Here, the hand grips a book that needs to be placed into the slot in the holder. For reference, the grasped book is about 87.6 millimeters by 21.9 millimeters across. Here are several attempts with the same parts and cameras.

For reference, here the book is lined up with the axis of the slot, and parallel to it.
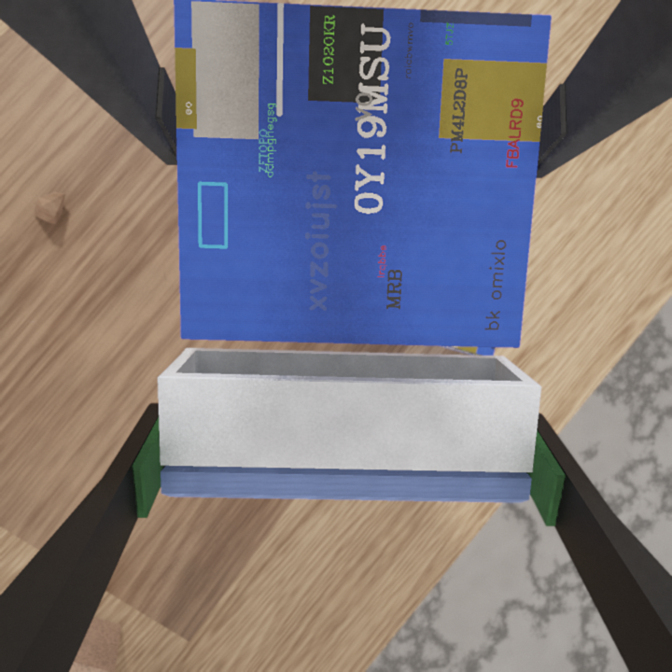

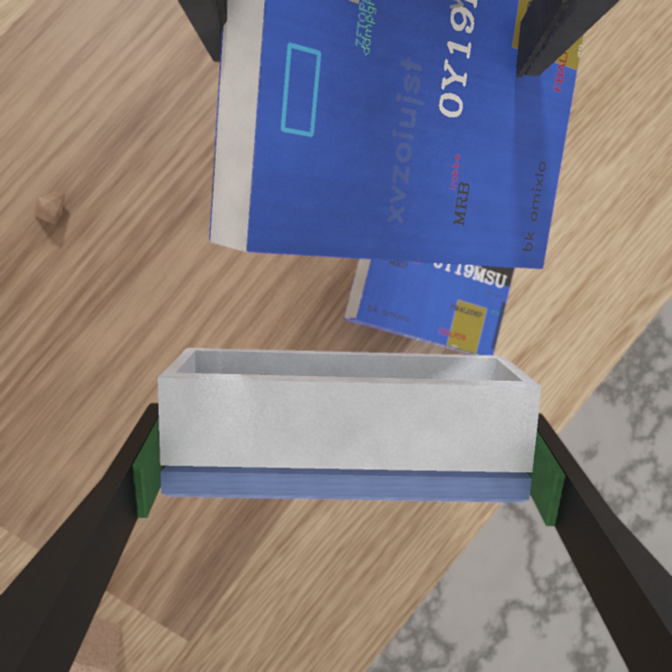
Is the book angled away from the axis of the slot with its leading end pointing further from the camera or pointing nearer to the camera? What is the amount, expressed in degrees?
nearer, 0.4°
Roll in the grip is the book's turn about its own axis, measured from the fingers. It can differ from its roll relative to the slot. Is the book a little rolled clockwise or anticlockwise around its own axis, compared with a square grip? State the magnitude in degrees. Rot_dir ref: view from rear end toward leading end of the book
anticlockwise, 29.9°
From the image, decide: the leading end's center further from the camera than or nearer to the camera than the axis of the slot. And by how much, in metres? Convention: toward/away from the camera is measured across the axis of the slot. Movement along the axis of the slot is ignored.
nearer, 0.011 m

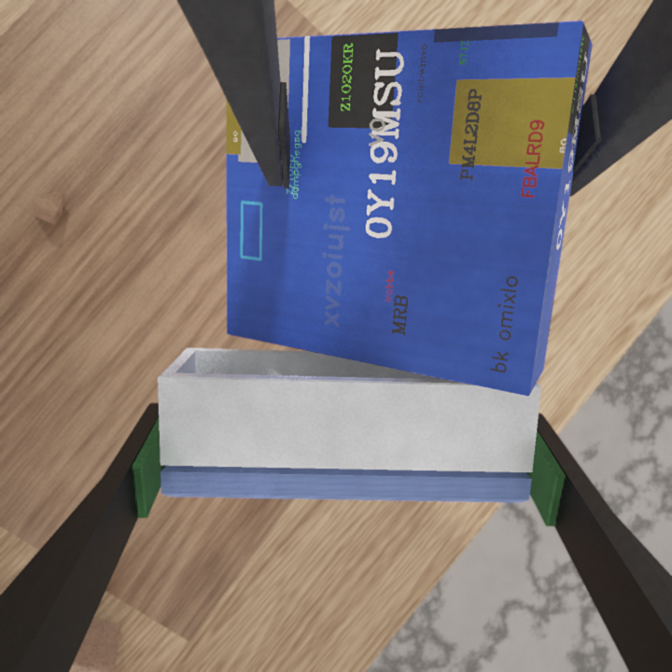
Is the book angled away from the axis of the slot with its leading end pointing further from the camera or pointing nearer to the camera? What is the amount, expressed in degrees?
further, 3.9°
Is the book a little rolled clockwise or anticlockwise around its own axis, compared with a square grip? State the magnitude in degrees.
clockwise, 28.3°
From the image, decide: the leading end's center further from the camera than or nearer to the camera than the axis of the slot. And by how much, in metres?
further, 0.003 m
